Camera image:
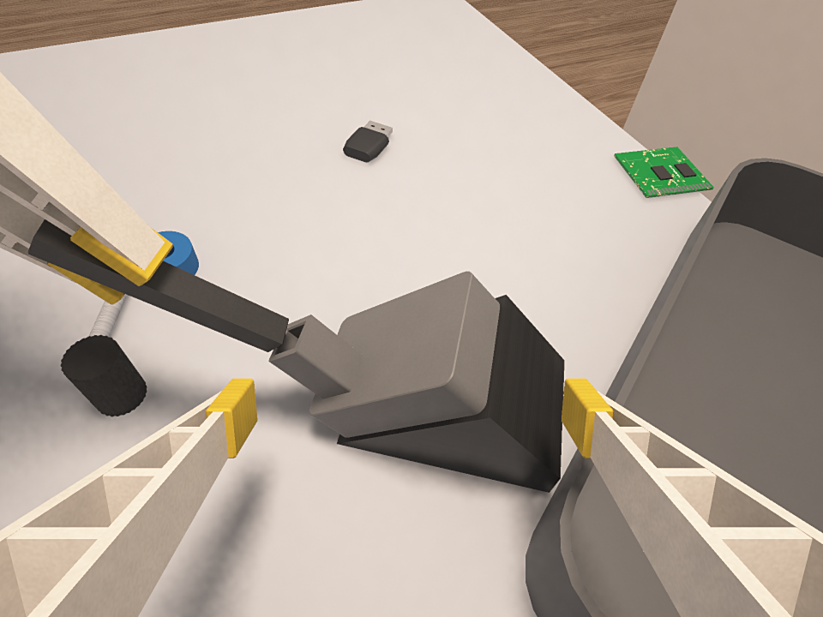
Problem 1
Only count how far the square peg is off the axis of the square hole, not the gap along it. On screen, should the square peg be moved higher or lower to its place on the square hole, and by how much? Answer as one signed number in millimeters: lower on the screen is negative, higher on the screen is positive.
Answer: +1 mm

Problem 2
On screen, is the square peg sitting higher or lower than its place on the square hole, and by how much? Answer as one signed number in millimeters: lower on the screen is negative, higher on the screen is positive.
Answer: -1 mm

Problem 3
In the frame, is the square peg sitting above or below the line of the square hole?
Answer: Below

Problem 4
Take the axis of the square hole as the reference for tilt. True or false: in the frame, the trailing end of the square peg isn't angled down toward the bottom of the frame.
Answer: False

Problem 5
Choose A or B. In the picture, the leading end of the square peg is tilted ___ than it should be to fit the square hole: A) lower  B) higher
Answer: B

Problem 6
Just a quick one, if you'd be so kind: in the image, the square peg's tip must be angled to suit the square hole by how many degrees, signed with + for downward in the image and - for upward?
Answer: +12°

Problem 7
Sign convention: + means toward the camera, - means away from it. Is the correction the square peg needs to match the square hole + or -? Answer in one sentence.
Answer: The correction is +.

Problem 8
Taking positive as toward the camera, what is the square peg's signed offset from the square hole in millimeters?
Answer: -2 mm

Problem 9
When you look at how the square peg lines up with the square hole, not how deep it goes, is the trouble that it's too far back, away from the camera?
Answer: Yes
